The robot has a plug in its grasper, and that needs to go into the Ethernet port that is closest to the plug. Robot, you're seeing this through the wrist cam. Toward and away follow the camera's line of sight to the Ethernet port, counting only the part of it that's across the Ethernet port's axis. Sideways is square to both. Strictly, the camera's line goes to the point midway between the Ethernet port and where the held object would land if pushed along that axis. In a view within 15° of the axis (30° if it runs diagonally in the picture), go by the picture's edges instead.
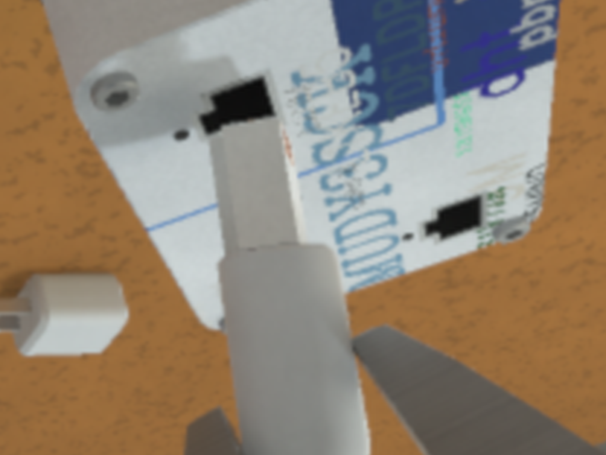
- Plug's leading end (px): x=257, y=134
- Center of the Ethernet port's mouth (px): x=244, y=109
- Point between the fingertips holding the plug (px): x=290, y=385
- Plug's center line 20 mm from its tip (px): x=283, y=299
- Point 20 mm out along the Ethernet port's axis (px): x=301, y=246
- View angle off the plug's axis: 73°
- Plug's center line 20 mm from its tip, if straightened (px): x=317, y=279
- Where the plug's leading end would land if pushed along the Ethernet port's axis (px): x=241, y=96
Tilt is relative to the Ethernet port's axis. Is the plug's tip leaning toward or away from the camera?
It's leaning toward the camera.
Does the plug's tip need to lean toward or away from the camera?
It needs to lean away from the camera.
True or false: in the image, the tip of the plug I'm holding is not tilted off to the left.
True
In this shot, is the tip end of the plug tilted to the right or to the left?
It's tilted to the right.
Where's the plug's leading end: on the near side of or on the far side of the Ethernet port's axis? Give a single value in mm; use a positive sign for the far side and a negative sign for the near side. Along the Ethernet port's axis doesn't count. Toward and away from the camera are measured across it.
-3.3
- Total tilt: 18°
